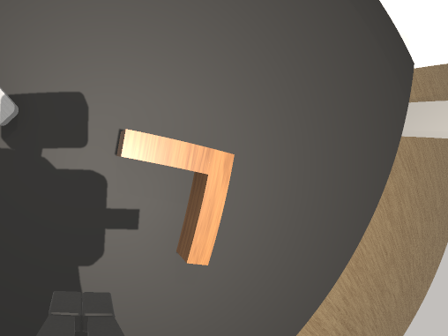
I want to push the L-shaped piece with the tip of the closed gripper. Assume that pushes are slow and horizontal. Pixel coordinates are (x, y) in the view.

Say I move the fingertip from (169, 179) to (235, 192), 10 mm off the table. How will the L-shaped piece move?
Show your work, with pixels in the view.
In the view, it goes mostly right.
The center of mass is at (188, 183).
The push's line passes through the center of mass.
Pushing right, through the center of mass, slides it with almost no turn.
Answer: It slides along with almost no turn.
